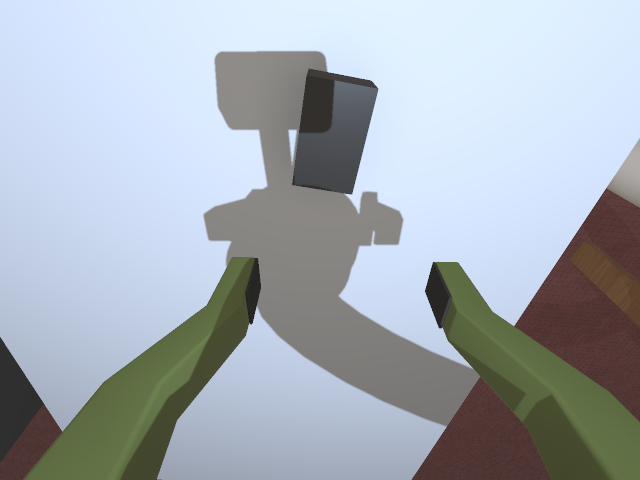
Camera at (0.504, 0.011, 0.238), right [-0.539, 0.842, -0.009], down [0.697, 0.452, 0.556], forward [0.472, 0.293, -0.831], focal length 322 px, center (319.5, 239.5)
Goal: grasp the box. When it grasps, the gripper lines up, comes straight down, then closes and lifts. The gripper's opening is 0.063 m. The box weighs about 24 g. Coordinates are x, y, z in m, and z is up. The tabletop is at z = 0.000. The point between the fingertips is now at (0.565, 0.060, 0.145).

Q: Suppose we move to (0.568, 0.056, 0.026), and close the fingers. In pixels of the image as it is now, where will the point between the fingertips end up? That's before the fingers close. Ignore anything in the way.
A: (328, 162)

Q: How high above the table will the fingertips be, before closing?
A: 0.026 m

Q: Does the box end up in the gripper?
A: Yes
